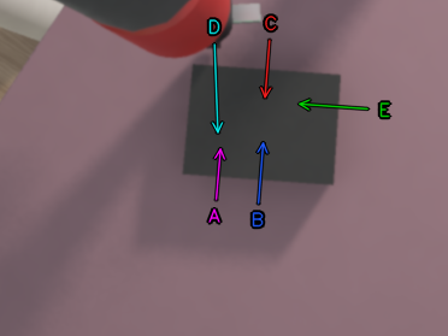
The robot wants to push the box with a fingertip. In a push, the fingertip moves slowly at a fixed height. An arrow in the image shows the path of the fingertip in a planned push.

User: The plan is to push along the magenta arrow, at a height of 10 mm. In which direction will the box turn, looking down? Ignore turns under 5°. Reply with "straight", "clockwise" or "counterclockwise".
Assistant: clockwise
